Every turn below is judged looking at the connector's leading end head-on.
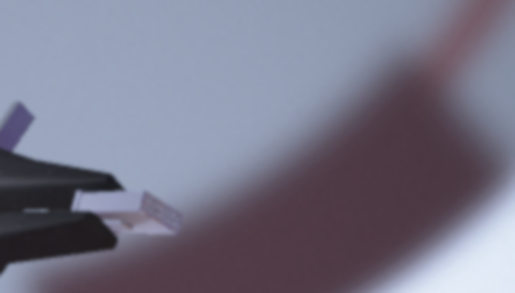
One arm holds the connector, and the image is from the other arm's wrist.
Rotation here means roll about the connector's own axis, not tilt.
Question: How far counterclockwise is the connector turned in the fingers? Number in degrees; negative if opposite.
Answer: 16.9

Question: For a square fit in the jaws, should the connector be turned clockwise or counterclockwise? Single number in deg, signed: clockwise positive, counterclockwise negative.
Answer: 16.9

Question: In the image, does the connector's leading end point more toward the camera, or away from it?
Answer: toward
